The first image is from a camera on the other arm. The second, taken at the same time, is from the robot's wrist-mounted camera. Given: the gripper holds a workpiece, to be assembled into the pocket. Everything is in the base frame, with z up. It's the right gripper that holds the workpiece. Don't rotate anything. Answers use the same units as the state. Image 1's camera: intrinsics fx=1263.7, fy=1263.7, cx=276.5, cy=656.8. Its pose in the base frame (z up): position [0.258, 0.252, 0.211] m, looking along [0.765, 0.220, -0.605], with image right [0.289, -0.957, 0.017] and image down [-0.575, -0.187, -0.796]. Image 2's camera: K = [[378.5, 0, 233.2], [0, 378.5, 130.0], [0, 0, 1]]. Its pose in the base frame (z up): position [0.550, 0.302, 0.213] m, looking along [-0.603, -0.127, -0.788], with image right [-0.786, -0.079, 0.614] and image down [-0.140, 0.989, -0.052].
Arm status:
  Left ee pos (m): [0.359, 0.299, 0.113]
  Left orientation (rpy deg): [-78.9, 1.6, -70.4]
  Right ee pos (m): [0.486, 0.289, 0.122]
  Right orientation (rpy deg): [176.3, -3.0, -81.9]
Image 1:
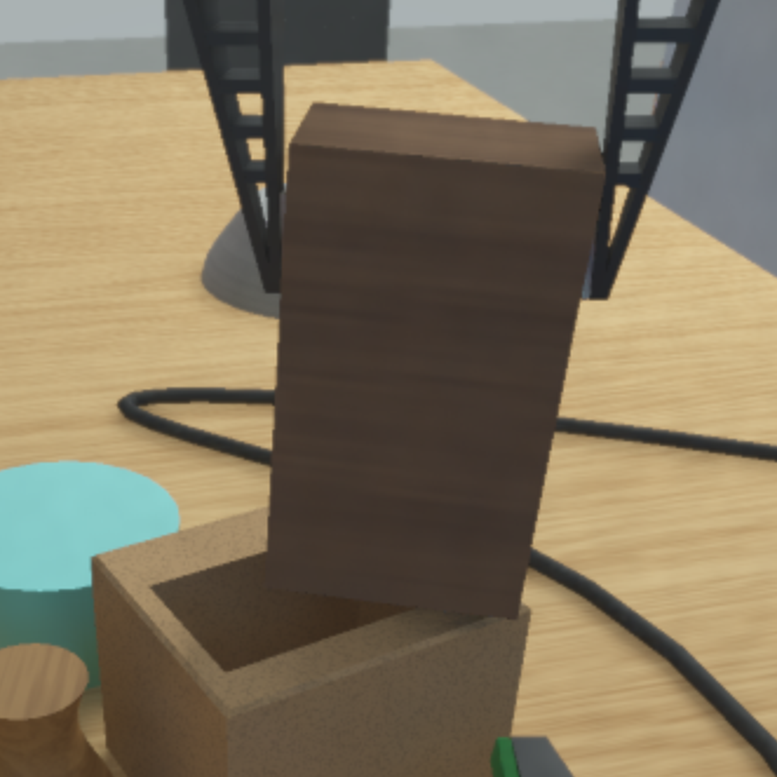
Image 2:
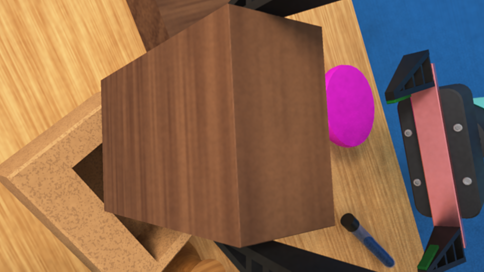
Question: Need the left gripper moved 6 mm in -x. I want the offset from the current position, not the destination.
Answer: [-0.006, 0.000, 0.000]
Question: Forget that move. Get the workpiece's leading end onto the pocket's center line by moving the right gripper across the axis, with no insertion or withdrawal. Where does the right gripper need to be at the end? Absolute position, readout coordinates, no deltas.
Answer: [0.478, 0.308, 0.122]
